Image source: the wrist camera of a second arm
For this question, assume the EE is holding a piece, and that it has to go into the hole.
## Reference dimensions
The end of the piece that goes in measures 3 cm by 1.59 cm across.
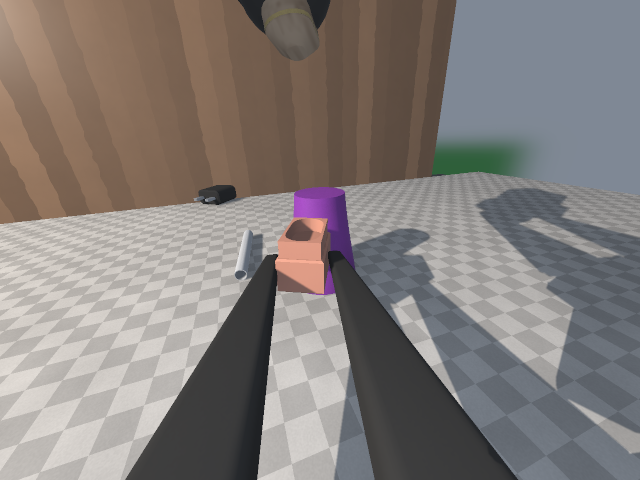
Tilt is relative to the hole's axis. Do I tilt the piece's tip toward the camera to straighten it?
No.
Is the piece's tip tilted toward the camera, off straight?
Yes.
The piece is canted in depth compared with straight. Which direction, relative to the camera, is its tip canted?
Toward the camera
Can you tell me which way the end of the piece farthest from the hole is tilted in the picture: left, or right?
Left
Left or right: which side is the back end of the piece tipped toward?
Left
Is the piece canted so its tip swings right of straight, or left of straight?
Right
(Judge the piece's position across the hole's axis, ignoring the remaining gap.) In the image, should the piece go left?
No
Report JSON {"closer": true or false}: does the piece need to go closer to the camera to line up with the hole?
{"closer": false}
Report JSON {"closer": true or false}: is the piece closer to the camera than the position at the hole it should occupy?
{"closer": true}
